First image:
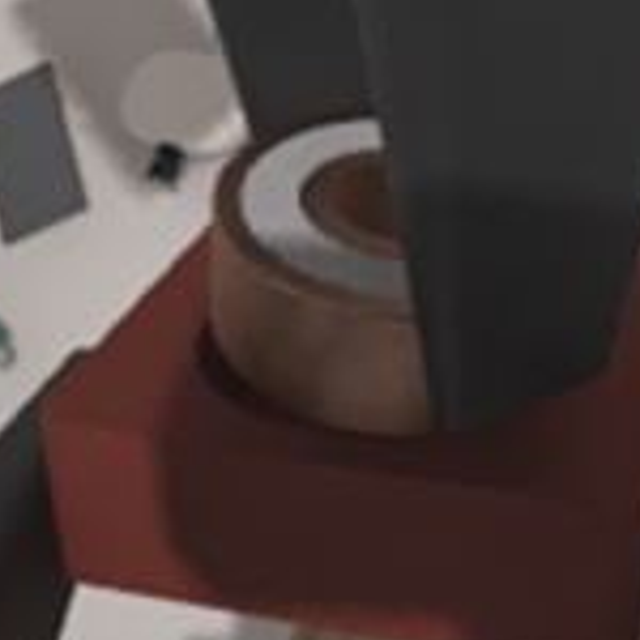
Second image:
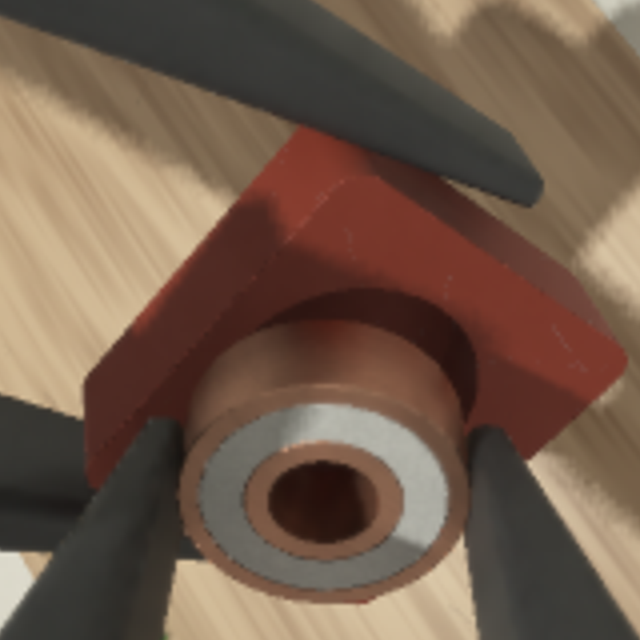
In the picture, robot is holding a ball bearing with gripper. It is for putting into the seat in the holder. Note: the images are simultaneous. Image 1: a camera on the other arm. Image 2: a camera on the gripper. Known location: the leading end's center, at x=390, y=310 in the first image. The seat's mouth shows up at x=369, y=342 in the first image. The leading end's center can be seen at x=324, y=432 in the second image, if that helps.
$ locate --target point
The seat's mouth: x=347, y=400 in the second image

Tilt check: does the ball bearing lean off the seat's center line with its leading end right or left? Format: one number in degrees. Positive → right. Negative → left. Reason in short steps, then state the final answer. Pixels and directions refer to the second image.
Leading end at x=324, y=432
10 mm back along its center line: x=323, y=493
If it were straight, that would be at x=342, y=494
The difference has a component of 17.8 px left
At about 9.51 px/mm, that's 17.8 / 9.51 = 1.9 mm
Its back end leans asin(1.9 / 10) = 11° that way, so its leading end points right
Final answer: +11
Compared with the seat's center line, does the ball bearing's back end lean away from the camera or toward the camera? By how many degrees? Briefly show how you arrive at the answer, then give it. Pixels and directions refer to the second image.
Leading end at x=324, y=432
10 mm back along its center line: x=323, y=493
If it were straight, that would be at x=342, y=494
The difference has a component of 4.9 px toward the camera
At about 6.76 px/mm, that's 4.9 / 6.76 = 0.7 mm
Its back end leans asin(0.7 / 10) = 4° that way, so its leading end points away from the camera
Final answer: toward, 4°
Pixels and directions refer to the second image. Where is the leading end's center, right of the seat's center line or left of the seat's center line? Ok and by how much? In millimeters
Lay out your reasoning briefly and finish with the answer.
Leading end at x=324, y=432, seat at x=347, y=400
Gap along the axis ≈ 4.9 mm
Pushed straight in, it lands at x=316, y=405
Its miss has a component of 31.4 px left
Scale that way ≈ 8.67 px/mm
Offset = 31.4 / 8.67 = 3.6 mm
Final answer: left, 3.6 mm
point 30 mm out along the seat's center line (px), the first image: x=372, y=13
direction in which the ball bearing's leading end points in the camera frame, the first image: [-0.07, 0.81, 0.58]
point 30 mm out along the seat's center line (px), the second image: x=412, y=598
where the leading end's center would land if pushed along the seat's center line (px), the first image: x=389, y=360
